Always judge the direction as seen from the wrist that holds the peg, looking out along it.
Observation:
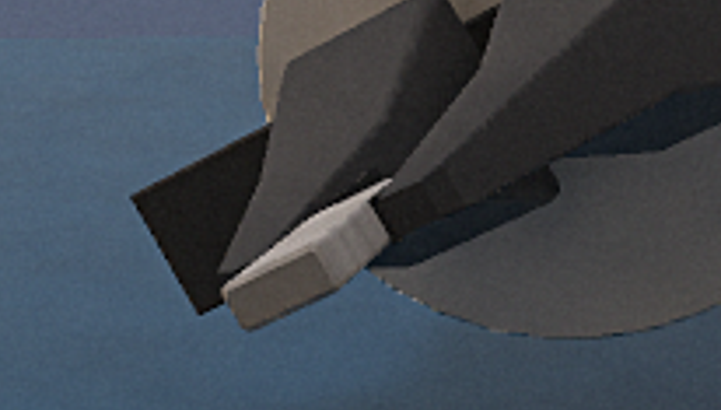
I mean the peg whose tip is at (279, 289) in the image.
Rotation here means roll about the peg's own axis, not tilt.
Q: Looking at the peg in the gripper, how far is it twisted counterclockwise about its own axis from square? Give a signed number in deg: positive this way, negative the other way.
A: 0
